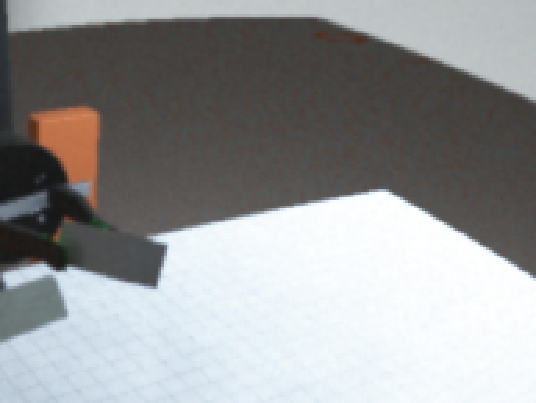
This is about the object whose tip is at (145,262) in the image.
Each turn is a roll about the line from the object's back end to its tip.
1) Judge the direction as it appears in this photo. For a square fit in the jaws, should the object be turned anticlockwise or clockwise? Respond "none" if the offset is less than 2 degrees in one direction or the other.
Anticlockwise
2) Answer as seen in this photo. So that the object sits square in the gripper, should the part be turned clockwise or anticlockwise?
Anticlockwise
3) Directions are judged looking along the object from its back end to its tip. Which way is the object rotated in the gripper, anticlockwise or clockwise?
Anticlockwise
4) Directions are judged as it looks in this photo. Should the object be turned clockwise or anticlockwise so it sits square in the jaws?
Anticlockwise
